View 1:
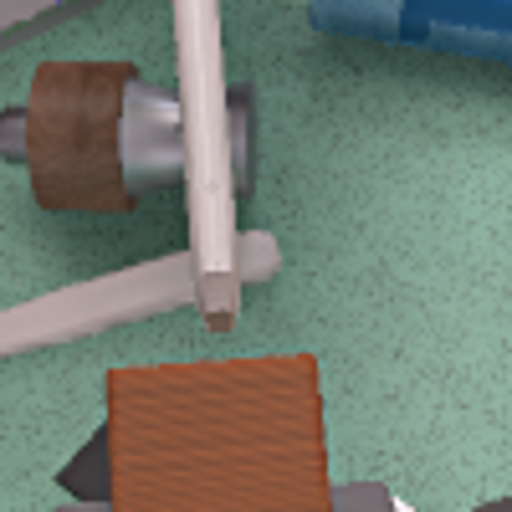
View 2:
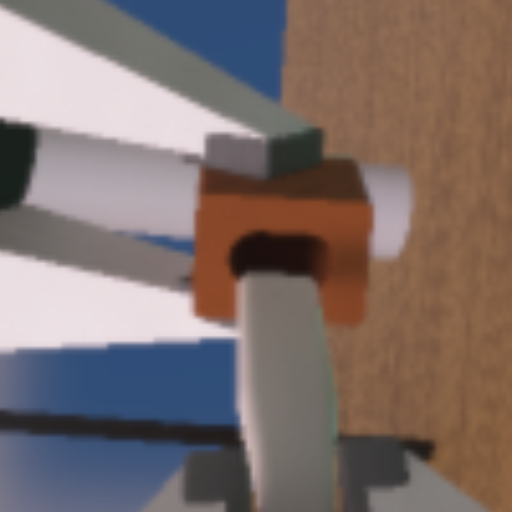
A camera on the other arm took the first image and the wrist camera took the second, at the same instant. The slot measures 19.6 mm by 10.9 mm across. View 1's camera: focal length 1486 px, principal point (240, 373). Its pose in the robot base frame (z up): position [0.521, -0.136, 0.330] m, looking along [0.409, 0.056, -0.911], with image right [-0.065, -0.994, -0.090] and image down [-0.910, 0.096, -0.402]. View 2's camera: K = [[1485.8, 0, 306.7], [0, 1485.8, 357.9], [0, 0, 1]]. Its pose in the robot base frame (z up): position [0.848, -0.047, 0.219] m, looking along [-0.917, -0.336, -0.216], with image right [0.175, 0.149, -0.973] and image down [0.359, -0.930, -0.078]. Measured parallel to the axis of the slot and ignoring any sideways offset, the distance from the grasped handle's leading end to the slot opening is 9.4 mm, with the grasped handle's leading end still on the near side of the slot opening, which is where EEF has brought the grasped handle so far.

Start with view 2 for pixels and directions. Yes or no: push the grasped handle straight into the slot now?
Yes. It's lined up and straight, so guide it straight in.
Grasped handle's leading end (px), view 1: (220, 322)
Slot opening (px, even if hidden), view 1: (213, 400)
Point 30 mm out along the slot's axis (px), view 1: (196, 171)
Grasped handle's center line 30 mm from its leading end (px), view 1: (202, 98)
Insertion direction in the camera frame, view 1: [0.08, 0.96, -0.28]
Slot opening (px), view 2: (281, 261)
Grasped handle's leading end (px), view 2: (277, 284)
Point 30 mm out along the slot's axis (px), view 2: (286, 313)
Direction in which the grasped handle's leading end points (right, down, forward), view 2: [-0.04, -0.34, 0.94]
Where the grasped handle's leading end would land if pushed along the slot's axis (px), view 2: (275, 268)
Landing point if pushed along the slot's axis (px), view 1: (225, 397)
